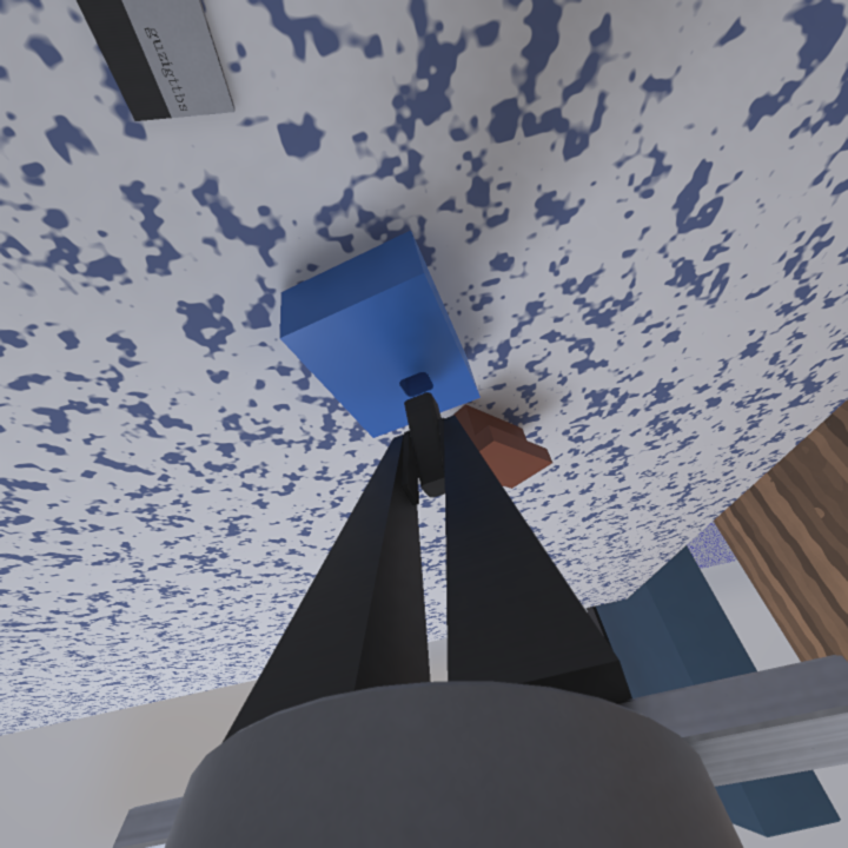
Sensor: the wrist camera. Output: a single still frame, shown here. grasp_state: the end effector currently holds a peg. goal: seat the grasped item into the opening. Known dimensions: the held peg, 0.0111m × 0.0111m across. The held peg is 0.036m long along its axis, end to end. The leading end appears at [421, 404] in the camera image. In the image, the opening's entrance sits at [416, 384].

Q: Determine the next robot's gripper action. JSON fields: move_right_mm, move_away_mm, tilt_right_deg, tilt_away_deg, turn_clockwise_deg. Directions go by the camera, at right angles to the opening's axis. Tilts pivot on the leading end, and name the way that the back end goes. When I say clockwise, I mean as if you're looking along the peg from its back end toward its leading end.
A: {"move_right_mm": 0.0, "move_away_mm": 0.0, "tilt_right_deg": 0, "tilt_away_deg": 0, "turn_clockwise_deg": 0}

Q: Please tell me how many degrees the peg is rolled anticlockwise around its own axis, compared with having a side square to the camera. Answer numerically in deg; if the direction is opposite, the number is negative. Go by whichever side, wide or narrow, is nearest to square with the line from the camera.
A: +13
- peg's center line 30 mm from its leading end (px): [437, 472]
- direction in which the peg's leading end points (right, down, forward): [-0.18, -0.79, 0.59]
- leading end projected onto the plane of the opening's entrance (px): [416, 384]
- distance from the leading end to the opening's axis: 0.0 mm
